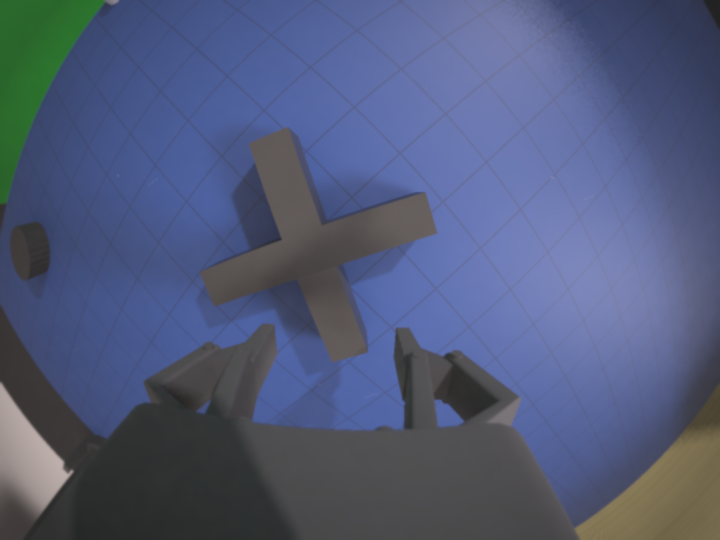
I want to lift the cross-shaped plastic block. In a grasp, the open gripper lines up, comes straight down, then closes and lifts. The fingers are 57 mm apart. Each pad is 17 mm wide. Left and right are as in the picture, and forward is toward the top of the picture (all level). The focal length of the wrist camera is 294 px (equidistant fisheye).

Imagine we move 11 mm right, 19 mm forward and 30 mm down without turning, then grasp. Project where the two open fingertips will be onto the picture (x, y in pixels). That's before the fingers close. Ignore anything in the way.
(305, 283) and (409, 285)

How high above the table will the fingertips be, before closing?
14 mm

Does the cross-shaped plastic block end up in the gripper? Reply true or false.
false
